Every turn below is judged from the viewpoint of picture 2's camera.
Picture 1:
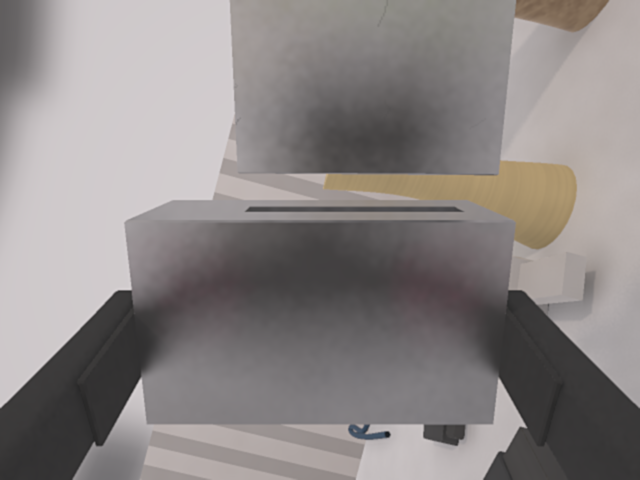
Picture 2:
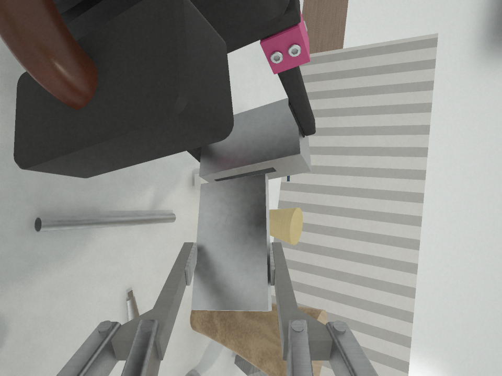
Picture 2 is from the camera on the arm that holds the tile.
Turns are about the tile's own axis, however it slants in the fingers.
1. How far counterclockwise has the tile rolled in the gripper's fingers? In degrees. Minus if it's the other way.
21

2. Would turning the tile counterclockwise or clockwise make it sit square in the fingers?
clockwise
